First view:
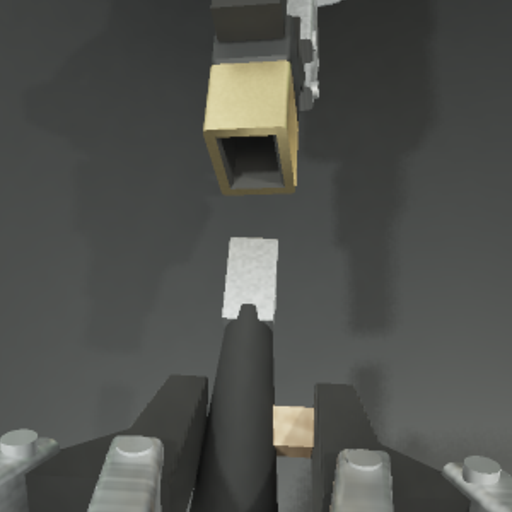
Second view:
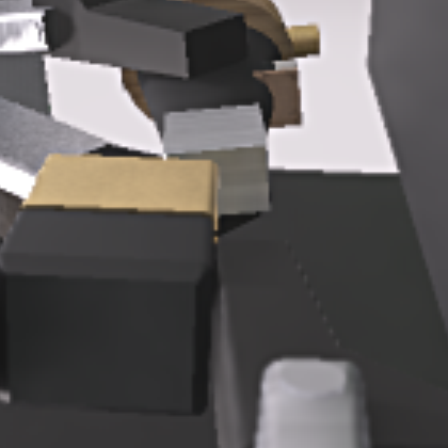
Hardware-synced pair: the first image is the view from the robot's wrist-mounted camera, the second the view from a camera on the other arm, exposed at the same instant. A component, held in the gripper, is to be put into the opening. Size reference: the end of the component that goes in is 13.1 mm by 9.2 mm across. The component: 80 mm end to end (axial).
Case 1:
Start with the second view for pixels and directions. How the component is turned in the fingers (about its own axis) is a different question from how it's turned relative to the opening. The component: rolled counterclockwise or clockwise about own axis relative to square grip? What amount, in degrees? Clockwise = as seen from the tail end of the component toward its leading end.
0 degrees

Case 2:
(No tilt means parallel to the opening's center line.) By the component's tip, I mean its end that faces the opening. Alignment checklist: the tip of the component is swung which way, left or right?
right

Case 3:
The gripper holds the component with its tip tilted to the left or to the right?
The tip is tilted to the right.

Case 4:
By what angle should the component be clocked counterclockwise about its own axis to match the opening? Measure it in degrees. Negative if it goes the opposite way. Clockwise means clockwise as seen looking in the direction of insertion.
7

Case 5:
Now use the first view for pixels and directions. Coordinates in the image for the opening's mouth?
[251, 163]

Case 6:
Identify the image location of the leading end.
[255, 256]

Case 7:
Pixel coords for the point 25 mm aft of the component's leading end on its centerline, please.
[245, 369]

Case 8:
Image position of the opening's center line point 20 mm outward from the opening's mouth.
[244, 251]

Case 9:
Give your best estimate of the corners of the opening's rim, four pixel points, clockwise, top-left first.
[219, 140], [272, 137], [281, 185], [233, 186]

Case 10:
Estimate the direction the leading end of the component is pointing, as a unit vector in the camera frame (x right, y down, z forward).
[0.06, -0.91, 0.41]

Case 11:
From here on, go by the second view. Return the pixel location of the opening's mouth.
[130, 222]

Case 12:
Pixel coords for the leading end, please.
[218, 182]

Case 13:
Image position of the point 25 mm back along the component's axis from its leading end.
[213, 125]

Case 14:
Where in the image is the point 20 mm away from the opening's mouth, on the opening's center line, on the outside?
[145, 166]

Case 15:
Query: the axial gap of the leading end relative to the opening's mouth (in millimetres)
15.2

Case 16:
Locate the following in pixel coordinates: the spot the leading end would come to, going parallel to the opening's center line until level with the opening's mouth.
[215, 227]

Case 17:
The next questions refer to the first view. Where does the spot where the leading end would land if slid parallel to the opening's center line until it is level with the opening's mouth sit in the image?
[259, 194]

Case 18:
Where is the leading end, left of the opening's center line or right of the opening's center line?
right

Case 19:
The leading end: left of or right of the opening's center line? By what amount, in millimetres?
2.0 mm right
